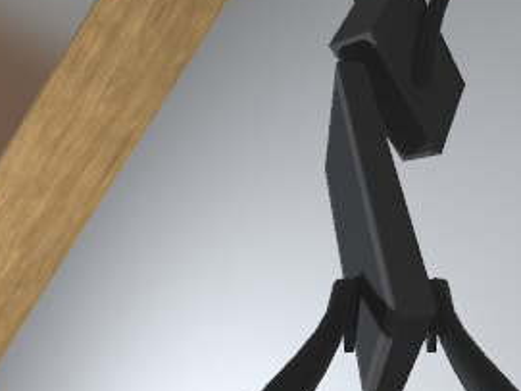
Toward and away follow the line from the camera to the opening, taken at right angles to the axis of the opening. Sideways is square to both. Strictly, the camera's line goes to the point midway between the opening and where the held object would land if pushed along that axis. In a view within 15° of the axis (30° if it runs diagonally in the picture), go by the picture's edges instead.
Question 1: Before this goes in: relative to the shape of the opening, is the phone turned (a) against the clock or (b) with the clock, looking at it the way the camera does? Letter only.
b
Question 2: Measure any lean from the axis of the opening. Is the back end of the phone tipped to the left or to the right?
right
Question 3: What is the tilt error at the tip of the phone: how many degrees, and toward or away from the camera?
16° away from the camera
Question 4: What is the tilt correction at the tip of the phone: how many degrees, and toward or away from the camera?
16° toward the camera
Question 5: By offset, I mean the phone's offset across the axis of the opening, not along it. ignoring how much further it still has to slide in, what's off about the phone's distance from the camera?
it's too far
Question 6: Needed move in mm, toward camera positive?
8 mm
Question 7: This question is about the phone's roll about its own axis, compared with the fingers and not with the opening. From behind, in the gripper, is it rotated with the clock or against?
with
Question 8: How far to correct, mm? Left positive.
-13 mm
